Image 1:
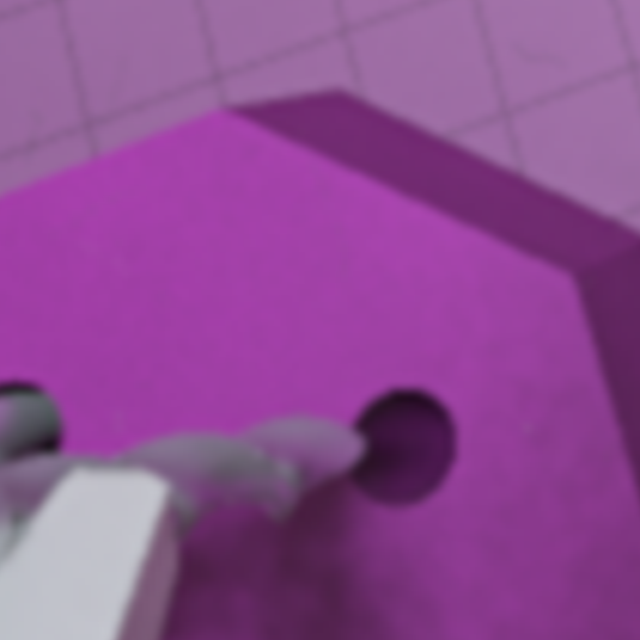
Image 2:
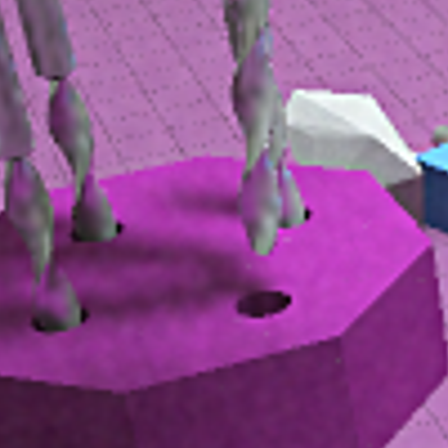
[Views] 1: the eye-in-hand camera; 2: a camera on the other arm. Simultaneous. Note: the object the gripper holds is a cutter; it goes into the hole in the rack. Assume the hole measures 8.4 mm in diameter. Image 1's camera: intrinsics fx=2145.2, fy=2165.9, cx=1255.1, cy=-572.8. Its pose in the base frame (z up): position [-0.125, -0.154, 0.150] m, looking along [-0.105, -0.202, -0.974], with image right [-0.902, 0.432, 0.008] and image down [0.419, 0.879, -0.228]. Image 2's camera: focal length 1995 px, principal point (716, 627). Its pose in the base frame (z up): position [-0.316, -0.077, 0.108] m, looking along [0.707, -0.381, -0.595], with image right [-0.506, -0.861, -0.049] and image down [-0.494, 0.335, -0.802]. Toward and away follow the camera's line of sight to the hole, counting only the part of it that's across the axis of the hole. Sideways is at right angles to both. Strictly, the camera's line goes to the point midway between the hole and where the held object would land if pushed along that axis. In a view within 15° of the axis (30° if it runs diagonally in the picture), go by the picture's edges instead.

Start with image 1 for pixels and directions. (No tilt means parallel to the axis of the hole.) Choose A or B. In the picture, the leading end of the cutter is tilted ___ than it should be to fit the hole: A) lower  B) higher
A
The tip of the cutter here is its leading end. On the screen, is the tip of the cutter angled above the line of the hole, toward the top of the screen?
No
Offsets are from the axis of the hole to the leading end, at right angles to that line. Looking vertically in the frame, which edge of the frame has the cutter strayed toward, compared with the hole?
The top edge
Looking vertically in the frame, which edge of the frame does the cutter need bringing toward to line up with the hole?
The bottom edge
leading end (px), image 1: (320, 460)
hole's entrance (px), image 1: (402, 447)
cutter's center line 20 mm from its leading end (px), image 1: (194, 486)
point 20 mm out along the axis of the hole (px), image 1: (287, 516)
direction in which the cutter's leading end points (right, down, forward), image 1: [-0.01, 0.36, 0.93]
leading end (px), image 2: (260, 246)
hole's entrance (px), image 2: (263, 303)
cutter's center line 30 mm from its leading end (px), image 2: (251, 44)
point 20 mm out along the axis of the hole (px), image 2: (237, 176)
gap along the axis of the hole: 7.8 mm
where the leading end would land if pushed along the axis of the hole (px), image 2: (270, 294)
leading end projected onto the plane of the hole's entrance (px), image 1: (363, 435)
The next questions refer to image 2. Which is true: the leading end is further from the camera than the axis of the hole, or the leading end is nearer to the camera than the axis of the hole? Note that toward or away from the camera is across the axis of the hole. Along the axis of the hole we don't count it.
further
